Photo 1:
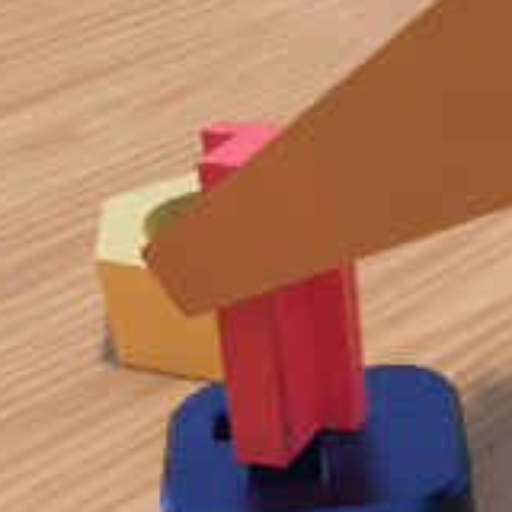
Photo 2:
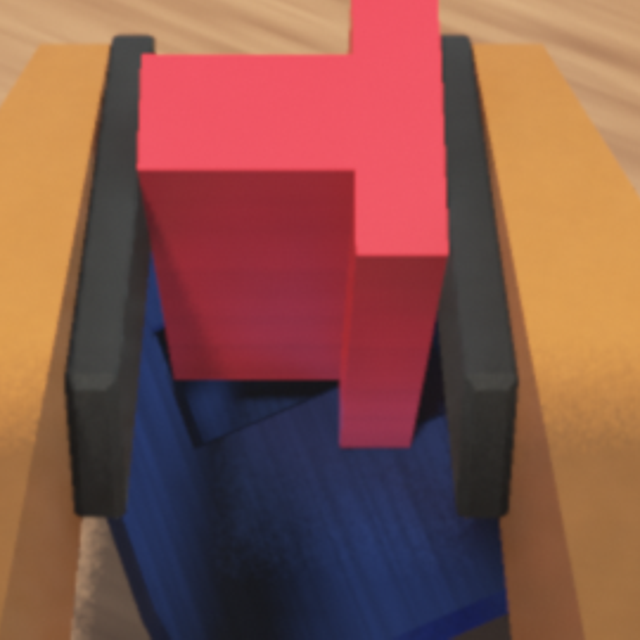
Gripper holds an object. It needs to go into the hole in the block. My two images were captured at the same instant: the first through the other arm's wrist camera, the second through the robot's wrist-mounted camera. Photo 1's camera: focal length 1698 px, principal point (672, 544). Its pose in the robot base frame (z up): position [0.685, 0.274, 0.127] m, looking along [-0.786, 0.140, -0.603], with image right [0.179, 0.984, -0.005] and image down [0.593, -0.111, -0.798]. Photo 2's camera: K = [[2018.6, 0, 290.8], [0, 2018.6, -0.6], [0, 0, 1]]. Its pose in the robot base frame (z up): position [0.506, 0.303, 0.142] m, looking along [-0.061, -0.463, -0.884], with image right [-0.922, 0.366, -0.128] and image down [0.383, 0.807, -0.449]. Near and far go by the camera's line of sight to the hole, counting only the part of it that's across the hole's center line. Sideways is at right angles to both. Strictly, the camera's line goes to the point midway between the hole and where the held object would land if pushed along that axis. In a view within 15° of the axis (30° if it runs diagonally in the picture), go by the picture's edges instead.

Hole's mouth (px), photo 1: (286, 443)
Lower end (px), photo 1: (285, 435)
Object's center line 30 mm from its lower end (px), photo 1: (259, 197)
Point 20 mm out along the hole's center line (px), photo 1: (261, 298)
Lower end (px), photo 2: (291, 333)
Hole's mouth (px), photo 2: (295, 335)
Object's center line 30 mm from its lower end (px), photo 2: (291, 158)
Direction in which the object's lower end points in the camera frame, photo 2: [0.00, 0.46, 0.89]
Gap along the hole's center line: 1 mm
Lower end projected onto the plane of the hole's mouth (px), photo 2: (293, 338)
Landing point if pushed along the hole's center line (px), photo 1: (287, 443)
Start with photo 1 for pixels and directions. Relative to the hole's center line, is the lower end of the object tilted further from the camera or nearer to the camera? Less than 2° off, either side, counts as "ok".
Nearer
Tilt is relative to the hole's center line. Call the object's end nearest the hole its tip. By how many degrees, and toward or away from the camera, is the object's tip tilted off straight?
6.8 degrees, toward the camera.
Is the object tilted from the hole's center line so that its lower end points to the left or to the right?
Left
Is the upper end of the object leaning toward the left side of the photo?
No
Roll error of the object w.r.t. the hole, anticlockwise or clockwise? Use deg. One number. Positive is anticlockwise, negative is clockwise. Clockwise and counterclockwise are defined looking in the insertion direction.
-21.7
